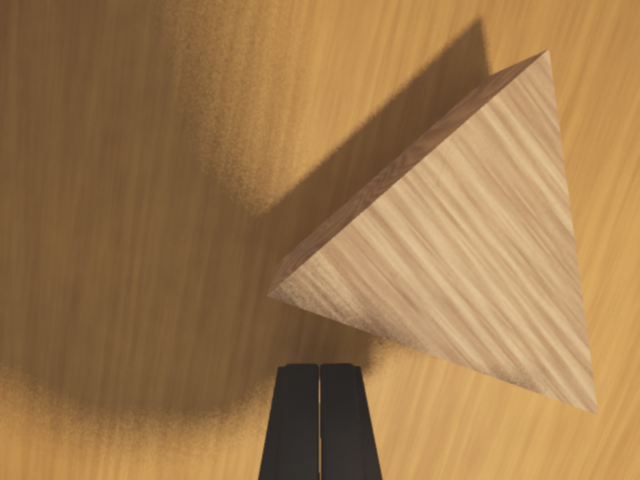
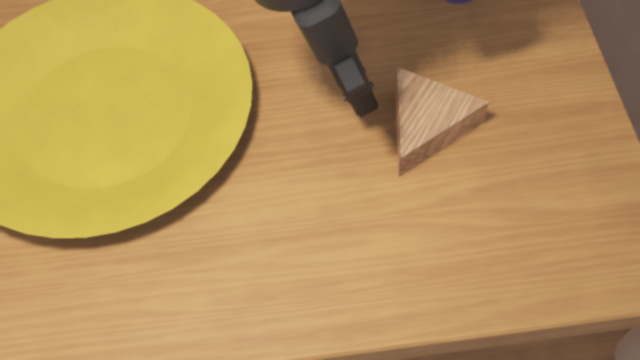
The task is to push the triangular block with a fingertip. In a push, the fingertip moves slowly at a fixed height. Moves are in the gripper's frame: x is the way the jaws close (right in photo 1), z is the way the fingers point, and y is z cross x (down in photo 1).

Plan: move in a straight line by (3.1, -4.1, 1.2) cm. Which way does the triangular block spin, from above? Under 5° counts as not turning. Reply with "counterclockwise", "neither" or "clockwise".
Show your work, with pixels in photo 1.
The push goes from (319, 387) to (438, 239).
In photo 1, it goes mostly up.
The center of mass is at (450, 250).
The push's line passes left of the center of mass.
Pushing up, left of the center of mass, turns it clockwise.
Answer: clockwise
